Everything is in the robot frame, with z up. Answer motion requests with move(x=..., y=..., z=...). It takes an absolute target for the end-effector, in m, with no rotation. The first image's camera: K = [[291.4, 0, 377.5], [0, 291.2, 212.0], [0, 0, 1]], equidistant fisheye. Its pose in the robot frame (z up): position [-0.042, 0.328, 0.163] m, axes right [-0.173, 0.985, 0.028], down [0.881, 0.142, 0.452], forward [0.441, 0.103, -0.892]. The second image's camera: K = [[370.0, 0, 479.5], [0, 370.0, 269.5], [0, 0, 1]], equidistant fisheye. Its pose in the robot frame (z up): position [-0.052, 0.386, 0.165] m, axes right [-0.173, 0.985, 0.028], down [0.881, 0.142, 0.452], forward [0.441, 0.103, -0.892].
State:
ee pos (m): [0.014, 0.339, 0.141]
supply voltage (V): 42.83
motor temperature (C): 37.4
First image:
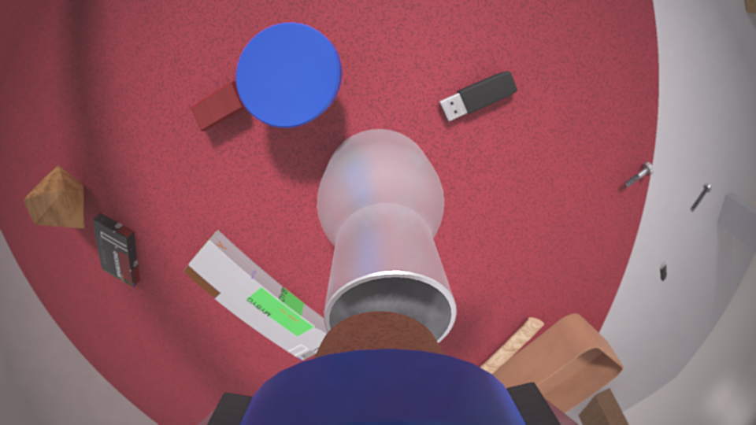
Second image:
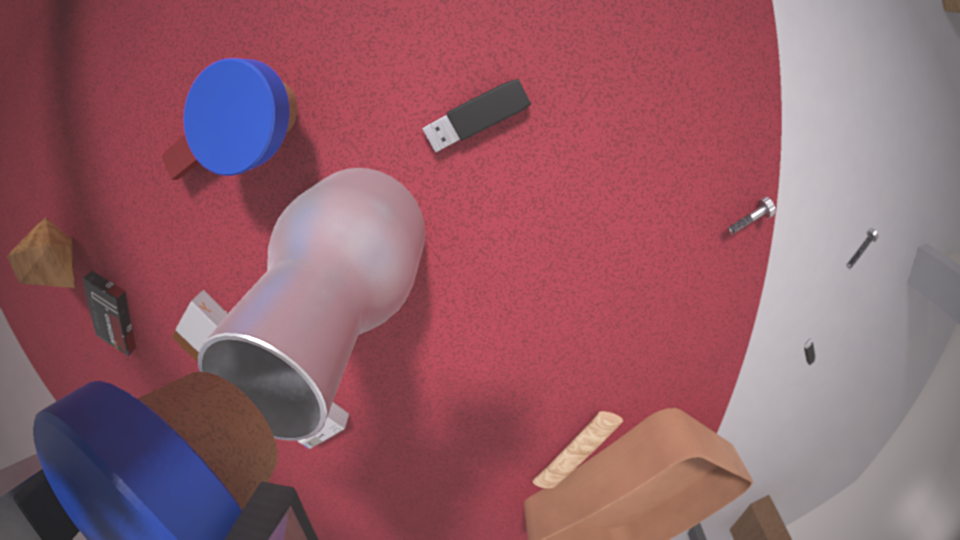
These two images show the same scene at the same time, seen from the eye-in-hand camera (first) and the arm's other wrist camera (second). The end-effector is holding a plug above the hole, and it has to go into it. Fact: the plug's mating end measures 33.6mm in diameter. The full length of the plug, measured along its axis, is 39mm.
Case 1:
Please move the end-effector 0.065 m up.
move(x=0.014, y=0.339, z=0.206)
